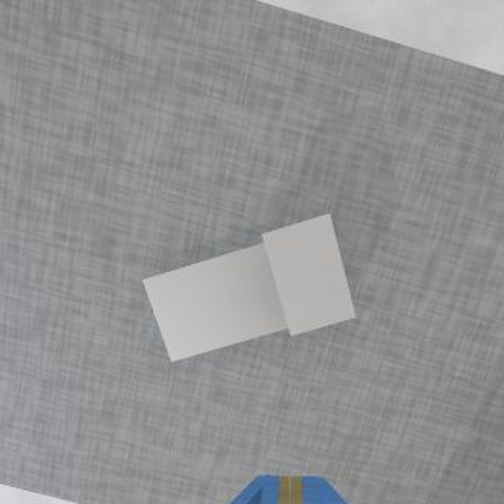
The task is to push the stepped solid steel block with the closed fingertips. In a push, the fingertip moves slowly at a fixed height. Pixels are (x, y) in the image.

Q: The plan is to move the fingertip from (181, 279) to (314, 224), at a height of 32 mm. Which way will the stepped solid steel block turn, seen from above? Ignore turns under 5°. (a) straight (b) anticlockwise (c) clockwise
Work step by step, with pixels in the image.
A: In the image, it goes mostly right.
The center of mass is at (277, 286).
The push's line passes above the center of mass.
Pushing right, above the center of mass, turns it clockwise.
Answer: c
